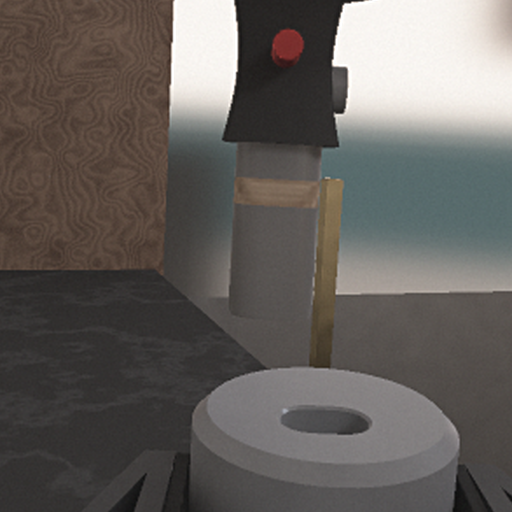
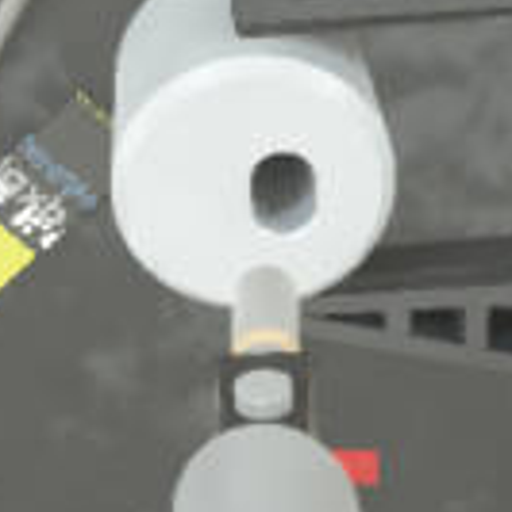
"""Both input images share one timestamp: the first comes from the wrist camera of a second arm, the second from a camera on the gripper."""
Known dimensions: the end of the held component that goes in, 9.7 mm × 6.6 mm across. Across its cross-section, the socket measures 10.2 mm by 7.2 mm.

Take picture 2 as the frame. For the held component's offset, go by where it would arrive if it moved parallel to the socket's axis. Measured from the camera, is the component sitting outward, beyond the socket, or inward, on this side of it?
Outward
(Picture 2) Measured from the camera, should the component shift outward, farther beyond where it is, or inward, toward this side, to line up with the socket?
Inward
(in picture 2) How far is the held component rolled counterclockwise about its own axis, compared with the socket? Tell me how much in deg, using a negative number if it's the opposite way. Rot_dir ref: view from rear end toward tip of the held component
0
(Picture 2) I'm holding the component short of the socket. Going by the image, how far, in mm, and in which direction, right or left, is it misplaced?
3 mm, left
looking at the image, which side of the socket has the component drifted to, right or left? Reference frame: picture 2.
left
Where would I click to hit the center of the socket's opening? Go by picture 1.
[324, 419]
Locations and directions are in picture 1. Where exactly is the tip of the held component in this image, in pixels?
[269, 314]
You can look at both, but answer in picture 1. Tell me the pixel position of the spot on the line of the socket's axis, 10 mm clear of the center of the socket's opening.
[330, 334]
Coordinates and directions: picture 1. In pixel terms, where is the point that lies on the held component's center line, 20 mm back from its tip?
[279, 139]
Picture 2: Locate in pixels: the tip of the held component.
[266, 302]
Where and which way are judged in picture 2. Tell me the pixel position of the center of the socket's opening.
[283, 195]
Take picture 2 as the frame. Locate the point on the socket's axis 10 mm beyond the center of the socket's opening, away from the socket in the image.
[290, 238]
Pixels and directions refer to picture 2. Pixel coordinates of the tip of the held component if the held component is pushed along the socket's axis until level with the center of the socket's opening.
[260, 251]
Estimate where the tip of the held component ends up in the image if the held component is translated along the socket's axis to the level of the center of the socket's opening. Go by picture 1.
[264, 406]
